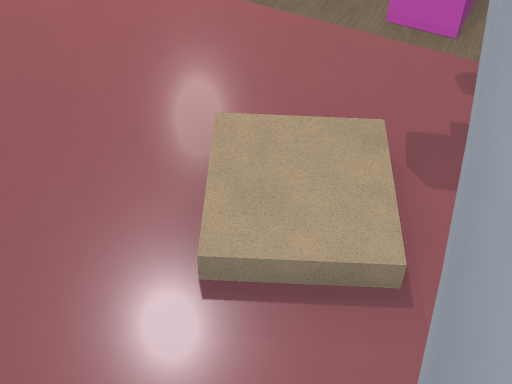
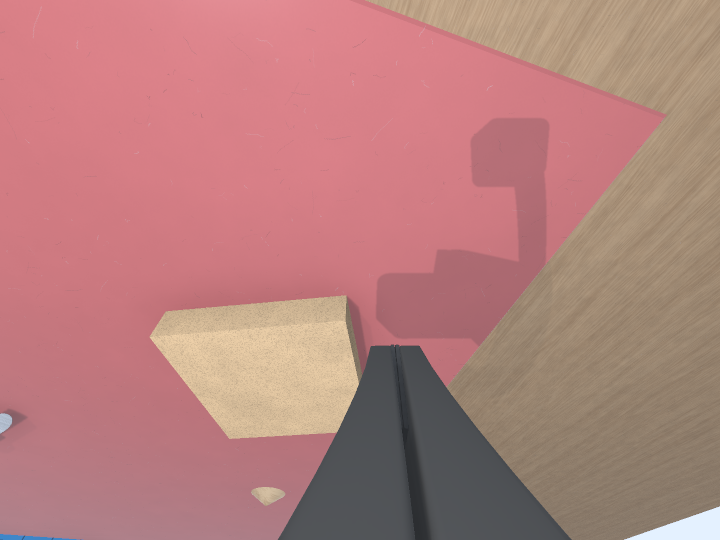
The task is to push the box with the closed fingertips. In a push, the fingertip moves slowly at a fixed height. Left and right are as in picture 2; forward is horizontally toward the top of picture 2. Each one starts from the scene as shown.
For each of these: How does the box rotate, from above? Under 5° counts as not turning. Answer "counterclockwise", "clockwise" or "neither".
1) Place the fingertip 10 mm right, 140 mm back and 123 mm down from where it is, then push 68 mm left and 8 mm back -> counterclockwise
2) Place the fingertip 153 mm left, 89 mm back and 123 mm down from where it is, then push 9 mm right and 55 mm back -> counterclockwise
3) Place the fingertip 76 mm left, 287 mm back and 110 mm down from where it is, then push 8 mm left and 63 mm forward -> neither
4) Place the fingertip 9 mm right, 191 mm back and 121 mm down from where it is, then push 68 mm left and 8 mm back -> clockwise
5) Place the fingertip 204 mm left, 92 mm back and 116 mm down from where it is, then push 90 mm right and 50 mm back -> clockwise
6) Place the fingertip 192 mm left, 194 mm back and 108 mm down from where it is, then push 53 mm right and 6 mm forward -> neither
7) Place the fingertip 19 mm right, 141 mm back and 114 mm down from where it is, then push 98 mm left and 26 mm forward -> counterclockwise
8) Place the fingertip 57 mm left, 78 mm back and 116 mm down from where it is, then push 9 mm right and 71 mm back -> clockwise
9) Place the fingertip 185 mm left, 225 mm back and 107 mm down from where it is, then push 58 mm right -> counterclockwise
